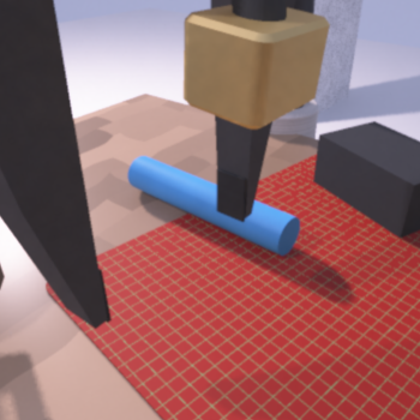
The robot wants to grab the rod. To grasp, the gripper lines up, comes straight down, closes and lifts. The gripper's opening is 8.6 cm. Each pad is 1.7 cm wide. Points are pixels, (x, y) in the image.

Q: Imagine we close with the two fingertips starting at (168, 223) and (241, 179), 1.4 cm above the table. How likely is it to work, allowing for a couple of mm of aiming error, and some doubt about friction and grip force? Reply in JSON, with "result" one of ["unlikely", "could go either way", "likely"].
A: {"result": "likely"}
